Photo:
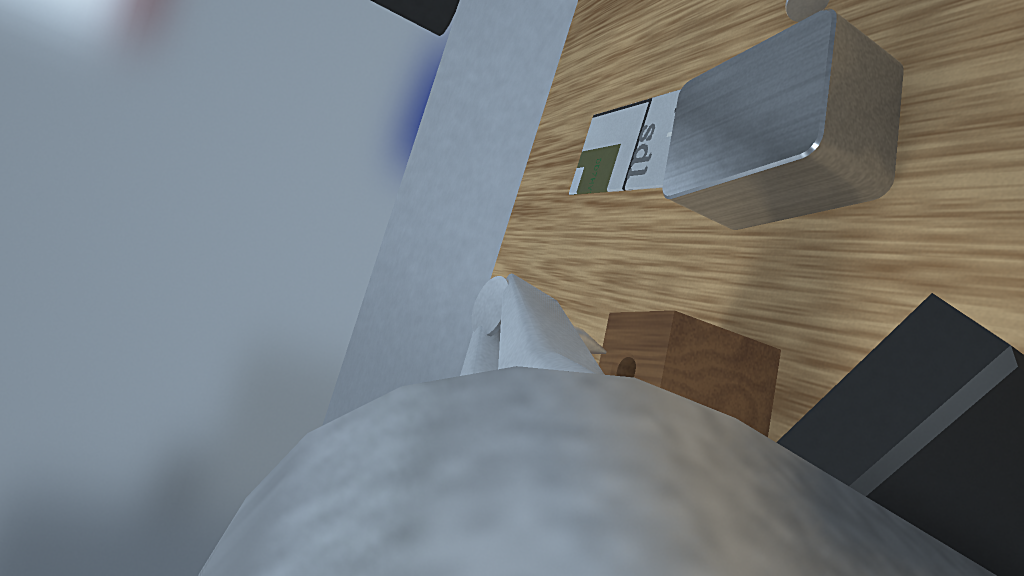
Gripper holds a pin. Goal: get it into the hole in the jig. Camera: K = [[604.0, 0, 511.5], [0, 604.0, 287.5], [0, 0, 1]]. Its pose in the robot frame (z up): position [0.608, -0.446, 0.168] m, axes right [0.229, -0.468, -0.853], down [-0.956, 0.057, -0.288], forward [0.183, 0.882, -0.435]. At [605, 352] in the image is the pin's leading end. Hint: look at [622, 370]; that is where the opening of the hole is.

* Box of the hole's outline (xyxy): [613, 355, 632, 385]
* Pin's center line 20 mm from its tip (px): [533, 323]
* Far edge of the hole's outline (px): [614, 367]
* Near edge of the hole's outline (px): [632, 373]
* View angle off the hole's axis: 52 degrees
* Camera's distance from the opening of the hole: 15.2 cm
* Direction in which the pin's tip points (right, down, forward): [0.79, 0.34, 0.51]
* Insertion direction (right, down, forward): [0.85, 0.29, 0.43]
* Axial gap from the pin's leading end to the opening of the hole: 15.0 mm
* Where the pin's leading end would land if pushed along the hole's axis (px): [657, 368]
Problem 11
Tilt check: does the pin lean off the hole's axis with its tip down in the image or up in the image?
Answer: Down
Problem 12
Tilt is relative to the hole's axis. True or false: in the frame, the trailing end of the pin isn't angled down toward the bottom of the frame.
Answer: True
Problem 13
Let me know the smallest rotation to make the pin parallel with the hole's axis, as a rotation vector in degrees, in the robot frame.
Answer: [-5, -3, 0]
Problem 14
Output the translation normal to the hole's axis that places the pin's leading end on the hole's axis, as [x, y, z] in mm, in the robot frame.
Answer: [-1.3, 11.9, 0.0]
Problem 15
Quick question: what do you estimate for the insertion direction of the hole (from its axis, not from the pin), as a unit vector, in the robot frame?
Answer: [0.00, 0.00, -1.00]
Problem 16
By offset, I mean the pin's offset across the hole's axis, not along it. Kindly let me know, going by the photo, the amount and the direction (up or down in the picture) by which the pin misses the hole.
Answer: Up, 2.8 mm
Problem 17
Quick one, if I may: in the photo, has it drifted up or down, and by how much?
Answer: Up, 2.8 mm
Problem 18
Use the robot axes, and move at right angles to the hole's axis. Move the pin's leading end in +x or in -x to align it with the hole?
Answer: -x
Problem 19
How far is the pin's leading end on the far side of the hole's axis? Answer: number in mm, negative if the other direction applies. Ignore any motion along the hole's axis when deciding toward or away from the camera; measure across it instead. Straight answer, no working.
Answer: -11.7
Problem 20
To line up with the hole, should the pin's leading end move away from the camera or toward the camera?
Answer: Away
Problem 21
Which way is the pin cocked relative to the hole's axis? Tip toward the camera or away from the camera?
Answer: Away
